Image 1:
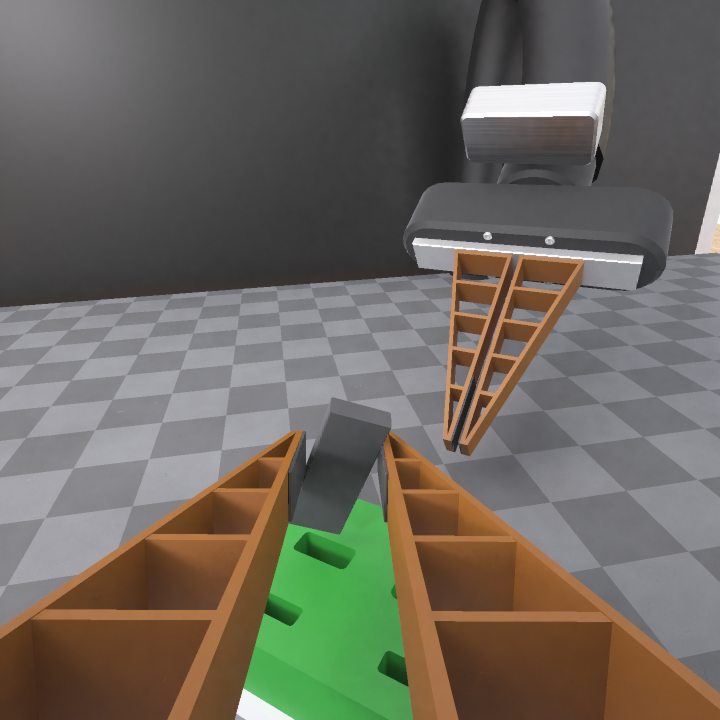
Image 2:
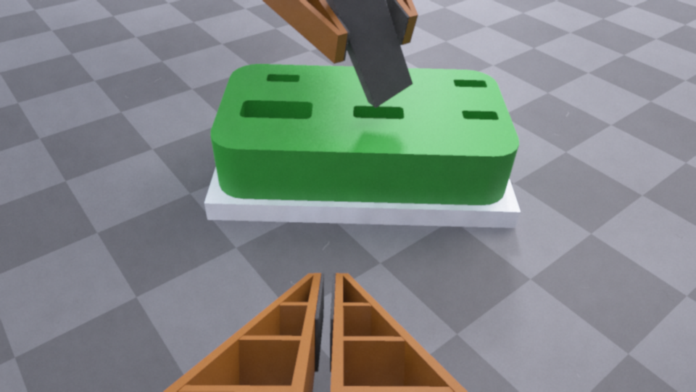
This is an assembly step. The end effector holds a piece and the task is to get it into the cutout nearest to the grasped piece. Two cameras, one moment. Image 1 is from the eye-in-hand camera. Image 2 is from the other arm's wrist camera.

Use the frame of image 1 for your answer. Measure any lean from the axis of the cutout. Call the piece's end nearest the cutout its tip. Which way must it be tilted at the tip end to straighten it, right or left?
right
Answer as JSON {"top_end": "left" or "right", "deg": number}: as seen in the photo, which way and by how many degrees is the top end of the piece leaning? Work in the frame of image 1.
{"top_end": "right", "deg": 18}
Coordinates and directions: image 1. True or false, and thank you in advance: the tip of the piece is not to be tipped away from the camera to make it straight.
True
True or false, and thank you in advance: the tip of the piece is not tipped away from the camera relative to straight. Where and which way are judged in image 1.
False
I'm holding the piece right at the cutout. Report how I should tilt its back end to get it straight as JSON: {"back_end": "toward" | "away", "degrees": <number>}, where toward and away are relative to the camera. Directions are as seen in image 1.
{"back_end": "away", "degrees": 12}
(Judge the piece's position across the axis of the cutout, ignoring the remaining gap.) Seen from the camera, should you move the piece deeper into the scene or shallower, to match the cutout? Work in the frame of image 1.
Shallower
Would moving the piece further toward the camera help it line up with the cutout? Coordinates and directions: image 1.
Yes
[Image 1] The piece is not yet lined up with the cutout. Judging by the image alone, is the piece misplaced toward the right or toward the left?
Toward the left
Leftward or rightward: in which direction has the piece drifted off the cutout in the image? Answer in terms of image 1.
Leftward
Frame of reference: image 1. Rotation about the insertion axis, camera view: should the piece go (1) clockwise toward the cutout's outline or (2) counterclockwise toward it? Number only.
1
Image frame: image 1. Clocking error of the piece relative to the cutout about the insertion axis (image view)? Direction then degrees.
CCW 29 deg
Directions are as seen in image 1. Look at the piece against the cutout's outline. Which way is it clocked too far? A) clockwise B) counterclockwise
B
